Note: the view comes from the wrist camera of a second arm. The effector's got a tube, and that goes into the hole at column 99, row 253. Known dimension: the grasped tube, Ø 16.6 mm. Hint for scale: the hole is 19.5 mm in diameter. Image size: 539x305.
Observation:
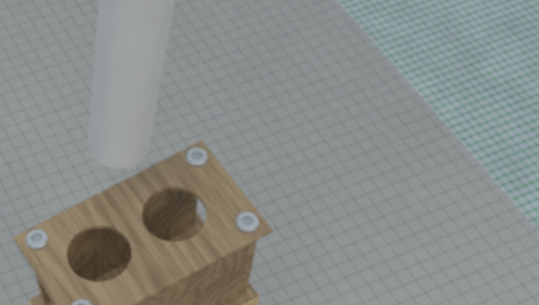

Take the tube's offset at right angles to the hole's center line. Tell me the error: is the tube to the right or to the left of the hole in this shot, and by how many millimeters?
To the right, 8 millimeters
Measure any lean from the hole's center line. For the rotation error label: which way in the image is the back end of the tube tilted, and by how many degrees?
Right, 7°
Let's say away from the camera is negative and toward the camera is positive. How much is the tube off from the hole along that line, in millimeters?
-15 mm
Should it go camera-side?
Yes.
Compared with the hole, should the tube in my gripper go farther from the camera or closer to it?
It should go closer to the camera.
